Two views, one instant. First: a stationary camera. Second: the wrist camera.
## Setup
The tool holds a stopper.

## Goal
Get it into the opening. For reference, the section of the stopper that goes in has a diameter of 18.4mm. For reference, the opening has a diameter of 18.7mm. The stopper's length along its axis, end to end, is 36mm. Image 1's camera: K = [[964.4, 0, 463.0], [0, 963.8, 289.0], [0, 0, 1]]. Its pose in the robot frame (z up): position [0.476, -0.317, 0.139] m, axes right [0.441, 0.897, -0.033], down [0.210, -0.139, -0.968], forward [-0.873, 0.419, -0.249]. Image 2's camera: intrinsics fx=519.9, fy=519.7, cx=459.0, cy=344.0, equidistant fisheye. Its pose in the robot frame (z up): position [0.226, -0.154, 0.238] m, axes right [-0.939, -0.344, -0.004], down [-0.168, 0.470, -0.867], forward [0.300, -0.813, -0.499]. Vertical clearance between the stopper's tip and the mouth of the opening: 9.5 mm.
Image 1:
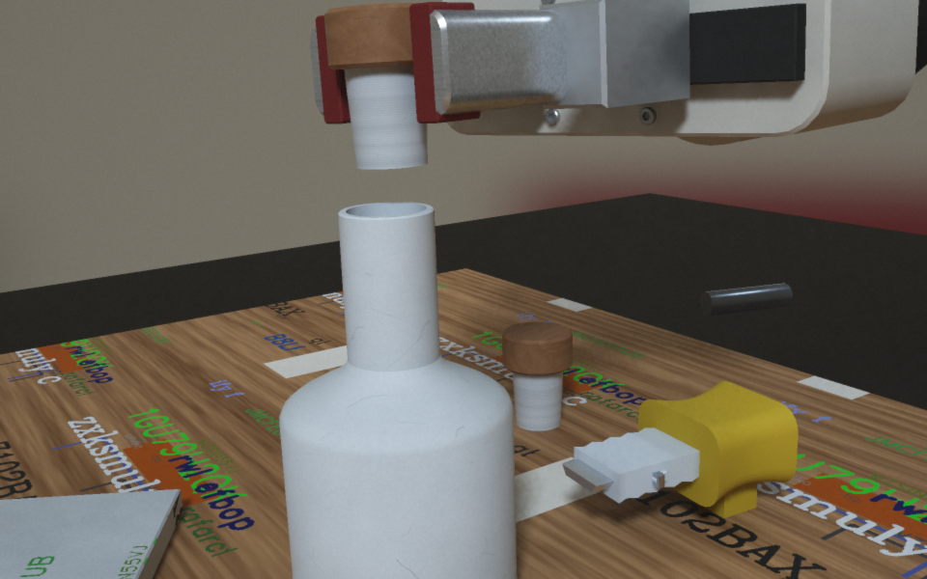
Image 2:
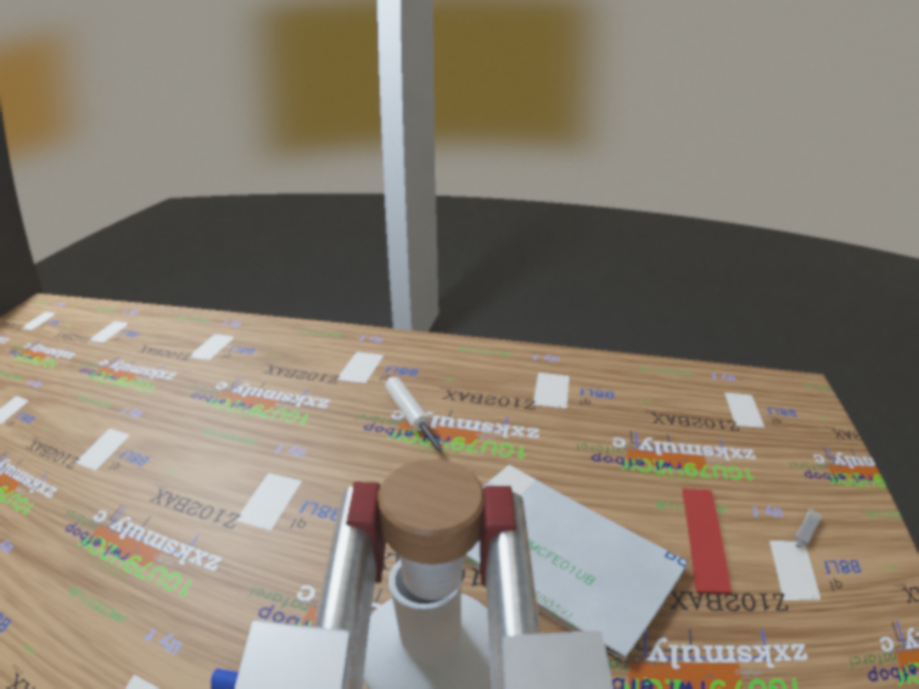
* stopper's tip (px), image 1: (392, 165)
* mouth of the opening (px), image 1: (386, 209)
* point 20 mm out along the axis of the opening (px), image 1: (381, 122)
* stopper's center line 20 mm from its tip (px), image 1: (385, 78)
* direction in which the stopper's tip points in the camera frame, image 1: [0.06, 0.97, 0.22]
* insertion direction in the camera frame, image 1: [0.03, 0.97, 0.25]
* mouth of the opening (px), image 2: (424, 579)
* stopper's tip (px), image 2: (432, 576)
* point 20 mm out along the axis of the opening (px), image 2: (421, 539)
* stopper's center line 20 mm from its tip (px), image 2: (432, 533)
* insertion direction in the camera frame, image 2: [0.00, 0.87, 0.50]
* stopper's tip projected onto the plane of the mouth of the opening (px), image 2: (433, 593)
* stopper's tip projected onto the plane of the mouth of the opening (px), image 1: (394, 205)
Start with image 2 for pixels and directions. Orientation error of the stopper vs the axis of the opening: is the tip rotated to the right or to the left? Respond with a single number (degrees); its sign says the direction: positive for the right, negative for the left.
-2
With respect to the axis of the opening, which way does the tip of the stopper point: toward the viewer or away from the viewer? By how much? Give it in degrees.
0 deg
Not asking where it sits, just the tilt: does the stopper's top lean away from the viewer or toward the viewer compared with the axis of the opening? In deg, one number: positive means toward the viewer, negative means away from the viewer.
0
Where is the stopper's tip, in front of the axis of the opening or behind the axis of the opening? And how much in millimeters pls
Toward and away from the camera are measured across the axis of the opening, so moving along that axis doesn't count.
5 mm in front
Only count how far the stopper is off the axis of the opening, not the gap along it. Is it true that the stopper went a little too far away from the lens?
No
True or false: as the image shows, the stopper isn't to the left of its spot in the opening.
True
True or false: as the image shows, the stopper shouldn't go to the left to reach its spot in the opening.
False
